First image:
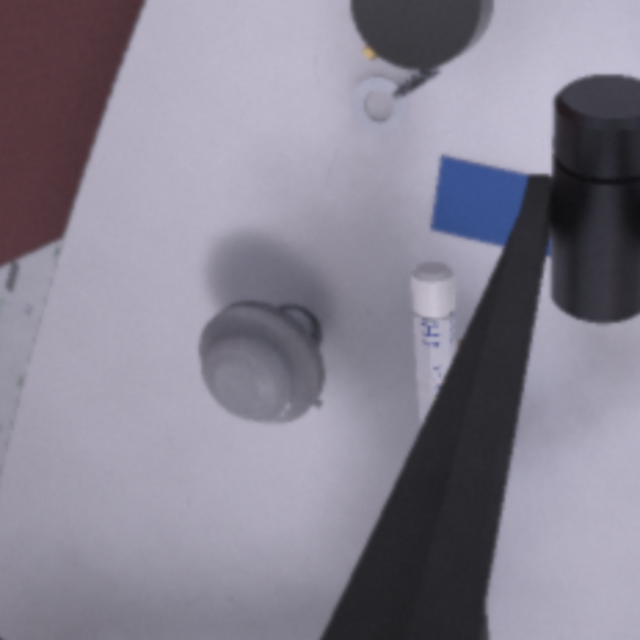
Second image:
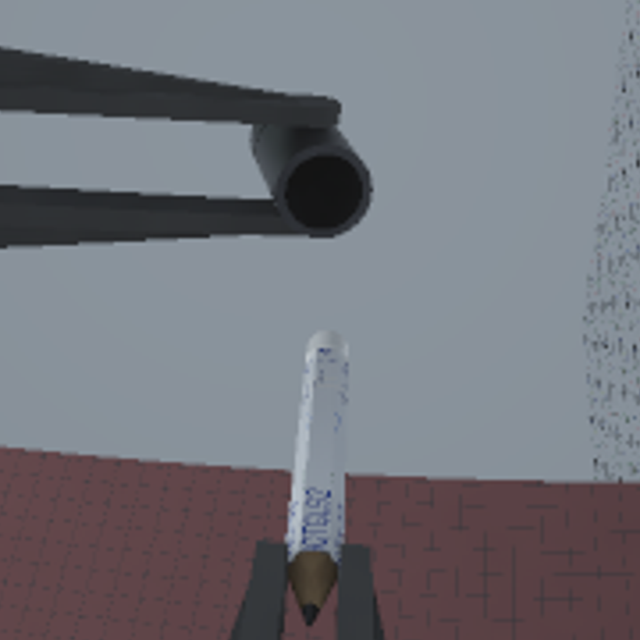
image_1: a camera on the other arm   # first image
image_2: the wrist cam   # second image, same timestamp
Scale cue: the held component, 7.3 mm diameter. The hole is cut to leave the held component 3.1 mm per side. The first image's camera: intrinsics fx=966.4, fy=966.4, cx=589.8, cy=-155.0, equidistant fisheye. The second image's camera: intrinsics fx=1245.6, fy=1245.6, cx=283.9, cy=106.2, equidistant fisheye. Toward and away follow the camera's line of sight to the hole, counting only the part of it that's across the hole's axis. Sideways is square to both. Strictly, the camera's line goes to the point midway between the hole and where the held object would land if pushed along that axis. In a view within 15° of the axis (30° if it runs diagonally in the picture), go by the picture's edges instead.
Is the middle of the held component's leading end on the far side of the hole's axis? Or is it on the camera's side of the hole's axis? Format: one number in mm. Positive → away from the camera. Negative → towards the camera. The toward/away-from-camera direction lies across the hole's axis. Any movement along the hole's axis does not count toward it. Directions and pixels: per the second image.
26.4

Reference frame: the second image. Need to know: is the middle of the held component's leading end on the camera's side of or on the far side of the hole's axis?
Far side

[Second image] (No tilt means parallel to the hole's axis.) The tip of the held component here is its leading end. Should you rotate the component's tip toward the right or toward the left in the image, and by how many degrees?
Toward the left, 9°

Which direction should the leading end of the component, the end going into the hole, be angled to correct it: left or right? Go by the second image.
left

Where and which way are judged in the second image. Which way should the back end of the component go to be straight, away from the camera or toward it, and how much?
Away from the camera, 8 degrees.
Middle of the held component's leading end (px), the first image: [432, 267]
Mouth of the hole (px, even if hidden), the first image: [601, 291]
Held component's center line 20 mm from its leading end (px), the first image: [436, 366]
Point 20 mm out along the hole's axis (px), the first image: [597, 377]
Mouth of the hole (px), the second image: [324, 192]
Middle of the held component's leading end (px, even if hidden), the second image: [327, 347]
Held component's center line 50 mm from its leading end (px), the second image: [319, 477]
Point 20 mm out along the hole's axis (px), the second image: [347, 230]
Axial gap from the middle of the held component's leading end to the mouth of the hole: 0.7 mm
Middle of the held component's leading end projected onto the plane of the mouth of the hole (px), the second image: [327, 346]
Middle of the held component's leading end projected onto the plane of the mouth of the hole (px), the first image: [431, 264]

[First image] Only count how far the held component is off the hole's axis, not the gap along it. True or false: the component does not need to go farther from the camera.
True

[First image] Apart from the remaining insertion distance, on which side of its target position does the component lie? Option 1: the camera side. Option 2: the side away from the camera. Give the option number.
2
